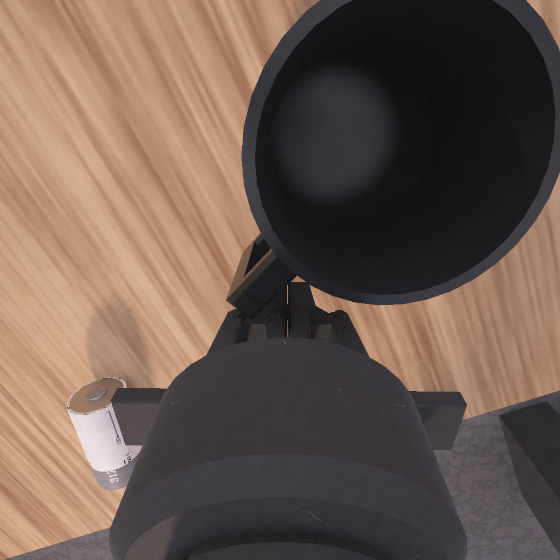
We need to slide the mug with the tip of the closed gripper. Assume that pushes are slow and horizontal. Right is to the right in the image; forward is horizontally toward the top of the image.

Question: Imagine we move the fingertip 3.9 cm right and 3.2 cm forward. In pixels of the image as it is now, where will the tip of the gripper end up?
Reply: (374, 229)

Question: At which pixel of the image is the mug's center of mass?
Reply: (352, 162)

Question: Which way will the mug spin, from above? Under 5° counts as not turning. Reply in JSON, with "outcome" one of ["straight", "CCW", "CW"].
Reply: {"outcome": "CCW"}
